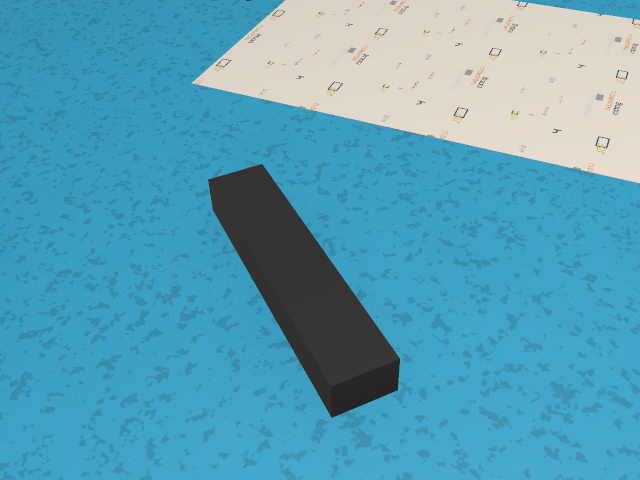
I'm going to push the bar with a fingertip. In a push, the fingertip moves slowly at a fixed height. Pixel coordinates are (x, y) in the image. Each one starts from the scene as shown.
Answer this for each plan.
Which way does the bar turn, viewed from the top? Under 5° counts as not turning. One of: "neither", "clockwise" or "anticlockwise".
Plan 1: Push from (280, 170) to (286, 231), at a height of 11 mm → anticlockwise
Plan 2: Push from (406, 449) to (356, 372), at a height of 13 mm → neither
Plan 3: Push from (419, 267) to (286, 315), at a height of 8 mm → clockwise
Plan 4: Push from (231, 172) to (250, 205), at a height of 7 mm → neither
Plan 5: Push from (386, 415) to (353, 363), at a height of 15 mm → neither
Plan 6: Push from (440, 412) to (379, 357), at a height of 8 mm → neither
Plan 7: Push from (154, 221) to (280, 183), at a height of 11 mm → clockwise
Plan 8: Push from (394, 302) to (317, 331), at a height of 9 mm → clockwise
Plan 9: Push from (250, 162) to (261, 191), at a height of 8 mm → neither
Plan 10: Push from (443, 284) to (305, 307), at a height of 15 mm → clockwise
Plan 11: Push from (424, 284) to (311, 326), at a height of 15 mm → clockwise
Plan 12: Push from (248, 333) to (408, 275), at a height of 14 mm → anticlockwise
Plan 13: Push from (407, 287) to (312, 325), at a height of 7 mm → clockwise
